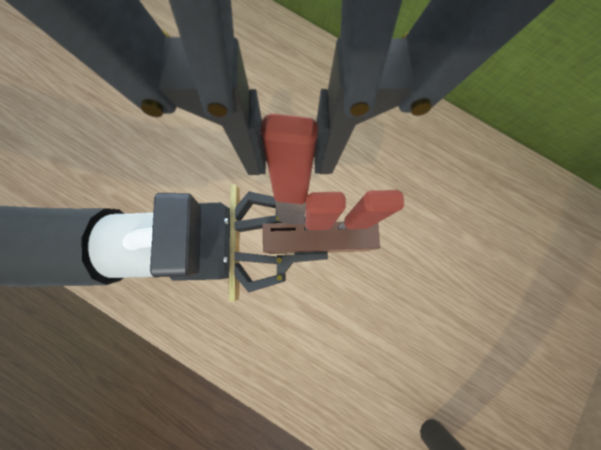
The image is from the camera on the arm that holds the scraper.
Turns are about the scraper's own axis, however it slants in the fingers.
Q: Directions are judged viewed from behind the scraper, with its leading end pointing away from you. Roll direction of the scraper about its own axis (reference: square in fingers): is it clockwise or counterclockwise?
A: Clockwise
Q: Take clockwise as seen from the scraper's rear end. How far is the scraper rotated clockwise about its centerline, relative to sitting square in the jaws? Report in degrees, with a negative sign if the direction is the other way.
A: 8
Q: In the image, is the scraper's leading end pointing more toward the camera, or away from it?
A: Away
